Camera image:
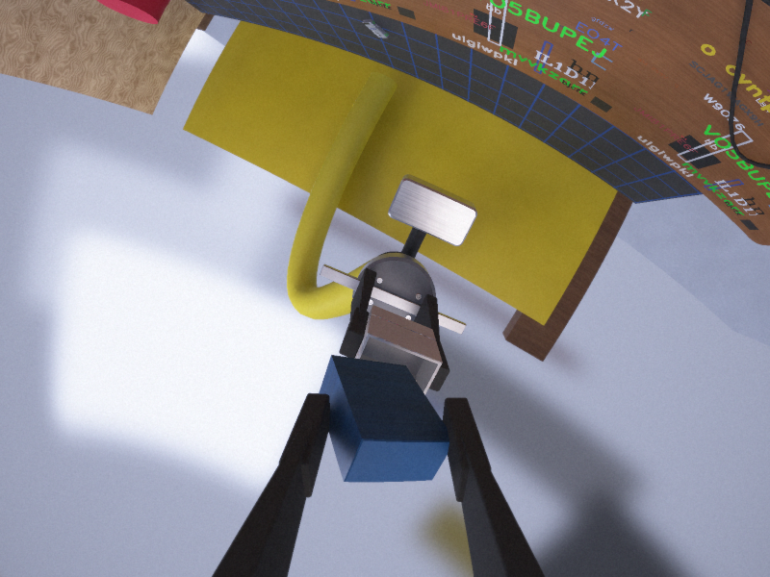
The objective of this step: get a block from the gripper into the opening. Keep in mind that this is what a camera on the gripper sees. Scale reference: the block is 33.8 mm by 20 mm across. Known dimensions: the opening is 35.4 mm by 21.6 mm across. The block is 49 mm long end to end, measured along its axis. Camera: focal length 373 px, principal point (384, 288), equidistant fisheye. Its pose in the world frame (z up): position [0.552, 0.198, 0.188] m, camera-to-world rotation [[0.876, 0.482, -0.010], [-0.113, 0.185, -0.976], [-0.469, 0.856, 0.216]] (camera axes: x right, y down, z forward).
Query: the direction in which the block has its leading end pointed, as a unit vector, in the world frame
[-0.45, -0.89, 0.02]

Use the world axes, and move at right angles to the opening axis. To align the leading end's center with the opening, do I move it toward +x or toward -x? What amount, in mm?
14.6 mm +x

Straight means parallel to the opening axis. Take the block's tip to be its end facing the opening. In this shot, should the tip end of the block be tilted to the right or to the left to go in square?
It should be tilted to the right.

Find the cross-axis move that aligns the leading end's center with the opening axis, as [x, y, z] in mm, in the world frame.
[14.6, -1.5, -2.1]

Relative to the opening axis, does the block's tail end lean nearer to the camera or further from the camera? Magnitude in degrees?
8° further

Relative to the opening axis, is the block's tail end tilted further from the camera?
yes

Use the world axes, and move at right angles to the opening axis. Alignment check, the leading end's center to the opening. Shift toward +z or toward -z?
-z

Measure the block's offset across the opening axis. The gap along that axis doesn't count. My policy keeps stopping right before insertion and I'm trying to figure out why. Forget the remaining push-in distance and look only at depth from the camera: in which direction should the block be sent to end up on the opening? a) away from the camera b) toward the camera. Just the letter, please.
a

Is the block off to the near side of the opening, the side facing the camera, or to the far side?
near

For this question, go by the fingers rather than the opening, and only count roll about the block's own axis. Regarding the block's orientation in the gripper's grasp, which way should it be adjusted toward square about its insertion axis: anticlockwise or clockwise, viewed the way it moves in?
Anticlockwise

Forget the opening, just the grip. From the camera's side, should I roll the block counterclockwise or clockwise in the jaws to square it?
counterclockwise

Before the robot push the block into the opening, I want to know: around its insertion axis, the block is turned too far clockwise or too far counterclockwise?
Too far counterclockwise

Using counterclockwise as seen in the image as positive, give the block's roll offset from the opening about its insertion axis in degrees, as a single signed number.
4

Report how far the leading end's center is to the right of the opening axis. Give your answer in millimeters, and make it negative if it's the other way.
-14.3

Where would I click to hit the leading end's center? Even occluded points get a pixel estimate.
(362, 379)

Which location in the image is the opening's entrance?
(395, 370)

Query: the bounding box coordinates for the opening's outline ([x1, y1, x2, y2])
[352, 336, 438, 400]

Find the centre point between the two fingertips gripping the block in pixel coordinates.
(386, 412)

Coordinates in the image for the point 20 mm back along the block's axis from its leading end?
(375, 409)

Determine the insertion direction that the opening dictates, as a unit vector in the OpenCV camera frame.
[0.02, -0.23, 0.97]

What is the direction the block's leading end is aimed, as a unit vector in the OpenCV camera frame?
[-0.30, -0.37, 0.88]

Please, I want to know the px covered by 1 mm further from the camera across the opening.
1.9

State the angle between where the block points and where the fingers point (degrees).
21

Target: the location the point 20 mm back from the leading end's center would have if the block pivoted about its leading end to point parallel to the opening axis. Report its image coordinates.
(358, 403)

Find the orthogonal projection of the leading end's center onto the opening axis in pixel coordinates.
(395, 390)

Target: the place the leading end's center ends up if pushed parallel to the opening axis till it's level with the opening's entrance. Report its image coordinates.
(365, 360)
